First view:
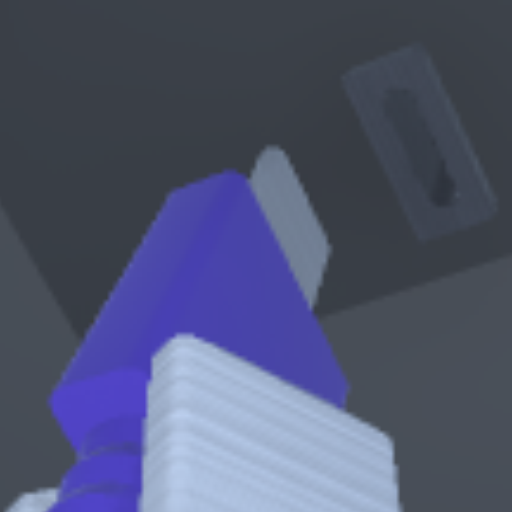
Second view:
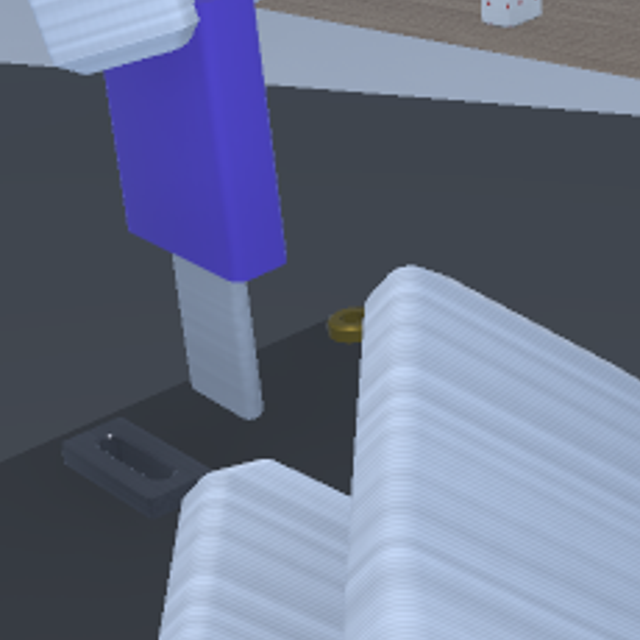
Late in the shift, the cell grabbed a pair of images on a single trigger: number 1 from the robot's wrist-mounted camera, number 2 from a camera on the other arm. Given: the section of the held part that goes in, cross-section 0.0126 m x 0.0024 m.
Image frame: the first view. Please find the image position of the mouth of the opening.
(419, 149)

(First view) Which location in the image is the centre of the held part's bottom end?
(296, 202)

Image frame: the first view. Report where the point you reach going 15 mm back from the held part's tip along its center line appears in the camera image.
(269, 272)

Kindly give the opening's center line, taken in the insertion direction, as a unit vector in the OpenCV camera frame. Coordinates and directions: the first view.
[0.24, -0.37, 0.90]

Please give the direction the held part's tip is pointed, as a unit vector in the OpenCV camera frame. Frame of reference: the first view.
[0.20, -0.34, 0.92]

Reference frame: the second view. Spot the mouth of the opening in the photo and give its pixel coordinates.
(134, 456)

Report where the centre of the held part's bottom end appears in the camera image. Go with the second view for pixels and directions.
(227, 399)

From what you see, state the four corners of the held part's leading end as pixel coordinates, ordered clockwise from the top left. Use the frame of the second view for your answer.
(190, 386), (206, 379), (265, 412), (248, 421)

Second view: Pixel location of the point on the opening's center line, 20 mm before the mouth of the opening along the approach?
(116, 289)

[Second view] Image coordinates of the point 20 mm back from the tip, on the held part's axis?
(205, 242)

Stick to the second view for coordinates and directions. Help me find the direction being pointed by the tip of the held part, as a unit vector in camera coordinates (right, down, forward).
[0.08, 0.95, 0.29]

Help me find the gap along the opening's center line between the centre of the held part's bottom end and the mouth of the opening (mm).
1.6

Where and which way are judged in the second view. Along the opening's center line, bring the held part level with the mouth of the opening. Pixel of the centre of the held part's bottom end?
(228, 412)

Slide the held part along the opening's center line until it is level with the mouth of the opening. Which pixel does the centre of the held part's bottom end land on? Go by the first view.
(299, 195)

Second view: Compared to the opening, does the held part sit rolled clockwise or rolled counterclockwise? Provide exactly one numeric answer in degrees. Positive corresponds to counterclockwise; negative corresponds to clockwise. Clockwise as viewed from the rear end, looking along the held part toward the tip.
-1

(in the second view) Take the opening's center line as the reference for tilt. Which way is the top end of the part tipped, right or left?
It's tipped left.

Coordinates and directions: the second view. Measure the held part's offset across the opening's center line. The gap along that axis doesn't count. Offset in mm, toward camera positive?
-7.0 mm

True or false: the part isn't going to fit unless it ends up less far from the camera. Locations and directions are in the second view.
True

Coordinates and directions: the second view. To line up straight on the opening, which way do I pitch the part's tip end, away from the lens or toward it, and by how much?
Toward the lens, 2°

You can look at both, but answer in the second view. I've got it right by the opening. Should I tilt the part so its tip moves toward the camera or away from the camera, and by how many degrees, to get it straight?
Tip toward the camera, 2°

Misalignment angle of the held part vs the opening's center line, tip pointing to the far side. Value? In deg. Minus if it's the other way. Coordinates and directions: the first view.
3

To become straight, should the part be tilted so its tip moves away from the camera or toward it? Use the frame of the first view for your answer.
It should be tilted so its tip moves toward the camera.
